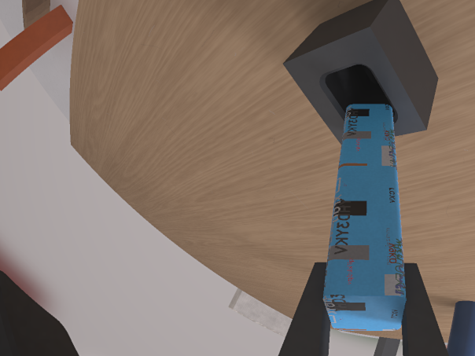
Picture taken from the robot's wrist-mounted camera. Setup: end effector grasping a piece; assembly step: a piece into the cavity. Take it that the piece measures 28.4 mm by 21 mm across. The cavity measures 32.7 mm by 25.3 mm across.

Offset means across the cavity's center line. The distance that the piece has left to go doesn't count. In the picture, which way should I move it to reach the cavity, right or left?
left
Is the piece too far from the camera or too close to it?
Too far from the camera, by 9.3 mm.
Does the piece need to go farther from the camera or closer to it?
Closer to the camera, by 9.3 mm.
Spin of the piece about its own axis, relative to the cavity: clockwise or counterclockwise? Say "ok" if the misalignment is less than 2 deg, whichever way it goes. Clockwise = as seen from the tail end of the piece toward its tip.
Clockwise
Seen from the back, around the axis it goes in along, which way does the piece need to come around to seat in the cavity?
Counterclockwise
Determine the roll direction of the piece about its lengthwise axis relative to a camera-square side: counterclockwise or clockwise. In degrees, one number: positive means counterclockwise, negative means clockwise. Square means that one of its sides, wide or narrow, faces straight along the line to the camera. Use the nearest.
2
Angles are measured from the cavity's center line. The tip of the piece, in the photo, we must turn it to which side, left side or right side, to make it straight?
right
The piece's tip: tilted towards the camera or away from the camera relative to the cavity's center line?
Away
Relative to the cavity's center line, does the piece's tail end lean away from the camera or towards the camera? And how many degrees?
Towards, 13 deg
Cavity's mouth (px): [358, 100]
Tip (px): [369, 129]
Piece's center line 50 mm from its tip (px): [367, 212]
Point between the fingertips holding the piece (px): [366, 272]
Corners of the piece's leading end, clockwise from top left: [345, 104], [392, 104], [390, 152], [348, 152]
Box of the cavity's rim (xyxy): [319, 63, 397, 130]
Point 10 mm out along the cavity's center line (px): [351, 113]
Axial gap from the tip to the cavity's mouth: 5.4 mm
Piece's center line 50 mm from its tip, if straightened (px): [331, 218]
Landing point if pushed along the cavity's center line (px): [372, 122]
